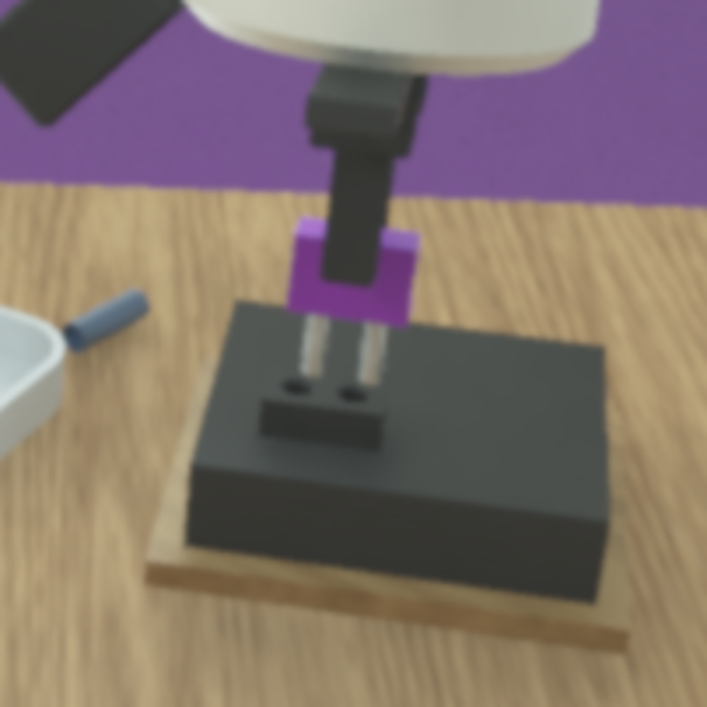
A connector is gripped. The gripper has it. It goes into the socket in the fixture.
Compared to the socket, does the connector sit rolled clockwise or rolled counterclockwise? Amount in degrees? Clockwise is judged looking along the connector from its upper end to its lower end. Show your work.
Across its lower end, its midline runs from [301, 370] to [380, 382]
Matched to the socket, that would run from [301, 370] to [380, 381]
So it's rolled about 2° clockwise
=> clockwise, 2°
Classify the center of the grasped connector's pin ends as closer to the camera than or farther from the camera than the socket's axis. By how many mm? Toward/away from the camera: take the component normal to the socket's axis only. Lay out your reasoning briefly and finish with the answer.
Lower end at [340, 376], socket at [326, 390]
Gap along the axis ≈ 9.5 mm
Pushed straight in, it lands at [336, 415]
Its miss has a component of 23.6 px closer to the camera
Scale that way ≈ 2.34 px/mm
Offset = 23.6 / 2.34 = 10.1 mm
=> closer, 10.1 mm
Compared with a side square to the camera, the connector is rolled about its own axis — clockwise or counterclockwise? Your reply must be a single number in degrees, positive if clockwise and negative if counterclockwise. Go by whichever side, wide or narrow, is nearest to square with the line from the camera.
3
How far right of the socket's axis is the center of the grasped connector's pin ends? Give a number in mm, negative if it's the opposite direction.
2.8
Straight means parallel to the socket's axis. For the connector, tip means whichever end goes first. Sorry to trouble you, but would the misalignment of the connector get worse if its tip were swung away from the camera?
No
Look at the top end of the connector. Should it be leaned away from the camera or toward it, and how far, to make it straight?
Toward the camera, 9 degrees
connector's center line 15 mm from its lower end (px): [349, 308]
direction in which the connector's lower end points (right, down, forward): [-0.08, 0.95, 0.31]
